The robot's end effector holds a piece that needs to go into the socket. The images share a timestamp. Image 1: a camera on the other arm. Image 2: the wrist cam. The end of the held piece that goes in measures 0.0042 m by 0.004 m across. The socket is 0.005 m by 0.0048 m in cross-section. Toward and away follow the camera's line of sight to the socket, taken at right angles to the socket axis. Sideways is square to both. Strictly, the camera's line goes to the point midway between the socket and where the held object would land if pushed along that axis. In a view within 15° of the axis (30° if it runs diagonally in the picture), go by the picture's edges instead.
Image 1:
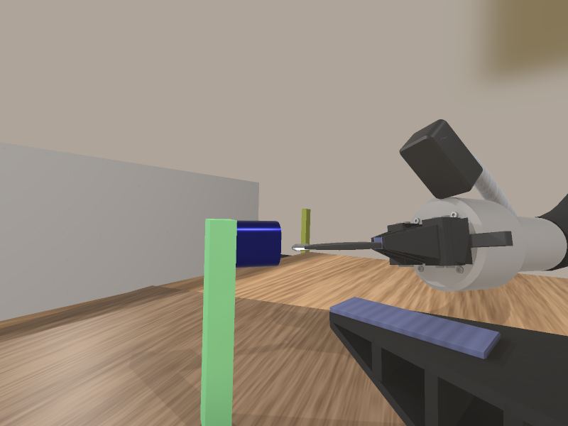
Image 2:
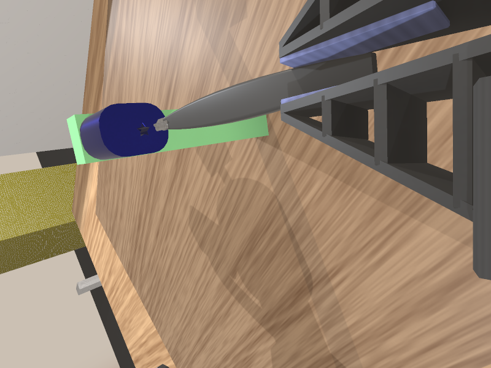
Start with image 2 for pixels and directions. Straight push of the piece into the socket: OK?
Yes. It's lined up and straight, so guide it straight in.
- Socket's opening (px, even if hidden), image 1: x=275, y=248
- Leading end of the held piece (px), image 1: x=292, y=247
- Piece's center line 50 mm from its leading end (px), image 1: x=363, y=245
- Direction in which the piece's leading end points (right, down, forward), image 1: [-0.92, -0.02, -0.38]
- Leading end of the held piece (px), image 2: x=156, y=126
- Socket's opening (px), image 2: x=143, y=130
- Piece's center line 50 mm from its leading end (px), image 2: x=254, y=98
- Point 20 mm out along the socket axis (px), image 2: x=169, y=122
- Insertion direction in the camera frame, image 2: [-0.68, -0.01, 0.73]
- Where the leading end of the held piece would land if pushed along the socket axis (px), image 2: x=143, y=130
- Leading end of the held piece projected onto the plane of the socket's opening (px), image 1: x=275, y=248
